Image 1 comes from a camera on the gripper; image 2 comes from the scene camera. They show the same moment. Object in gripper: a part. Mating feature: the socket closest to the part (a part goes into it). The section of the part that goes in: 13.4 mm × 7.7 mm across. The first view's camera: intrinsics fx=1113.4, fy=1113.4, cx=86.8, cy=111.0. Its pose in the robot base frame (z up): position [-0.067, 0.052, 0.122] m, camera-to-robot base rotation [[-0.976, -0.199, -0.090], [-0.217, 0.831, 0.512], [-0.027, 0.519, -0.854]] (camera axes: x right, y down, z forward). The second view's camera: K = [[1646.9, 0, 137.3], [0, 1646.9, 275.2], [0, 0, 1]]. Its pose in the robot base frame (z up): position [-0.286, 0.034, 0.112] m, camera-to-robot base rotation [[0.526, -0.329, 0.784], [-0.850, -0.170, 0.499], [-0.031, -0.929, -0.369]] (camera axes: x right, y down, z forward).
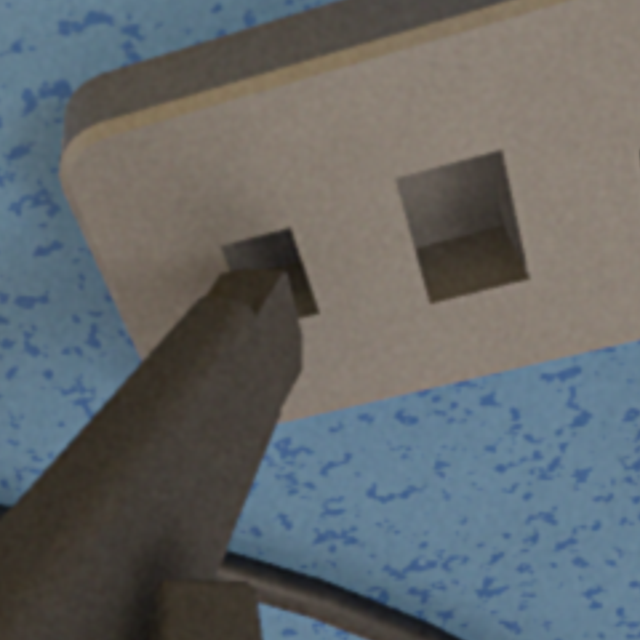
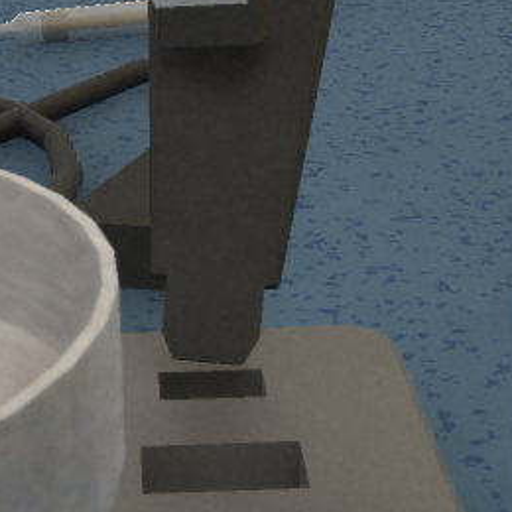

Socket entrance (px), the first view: (271, 280)
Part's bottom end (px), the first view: (273, 301)
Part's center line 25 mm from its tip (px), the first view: (187, 444)
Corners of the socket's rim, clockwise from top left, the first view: (220, 245), (290, 226), (320, 313), (252, 330)
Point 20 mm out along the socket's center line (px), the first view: (292, 398)
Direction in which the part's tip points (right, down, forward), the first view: [0.49, -0.48, 0.73]
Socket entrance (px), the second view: (211, 384)
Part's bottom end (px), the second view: (207, 361)
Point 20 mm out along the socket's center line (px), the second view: (209, 249)
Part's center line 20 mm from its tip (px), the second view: (220, 218)
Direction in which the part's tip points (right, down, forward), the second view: [-0.09, 0.99, -0.09]
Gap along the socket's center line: 3.4 mm
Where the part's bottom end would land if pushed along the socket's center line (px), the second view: (207, 383)
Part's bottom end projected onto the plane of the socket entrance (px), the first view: (270, 284)
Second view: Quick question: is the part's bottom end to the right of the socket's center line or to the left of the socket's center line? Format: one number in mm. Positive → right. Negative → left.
-0.5
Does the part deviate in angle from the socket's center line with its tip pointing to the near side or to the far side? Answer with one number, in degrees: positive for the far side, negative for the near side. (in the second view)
-27
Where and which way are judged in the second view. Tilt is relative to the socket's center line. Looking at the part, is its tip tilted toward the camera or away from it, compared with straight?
toward
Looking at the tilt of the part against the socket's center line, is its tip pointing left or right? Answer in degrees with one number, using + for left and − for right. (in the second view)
+6
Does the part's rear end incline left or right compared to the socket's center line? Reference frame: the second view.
Right
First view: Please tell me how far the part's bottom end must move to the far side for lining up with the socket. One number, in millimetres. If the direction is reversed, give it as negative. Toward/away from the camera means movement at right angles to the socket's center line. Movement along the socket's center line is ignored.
-0.5
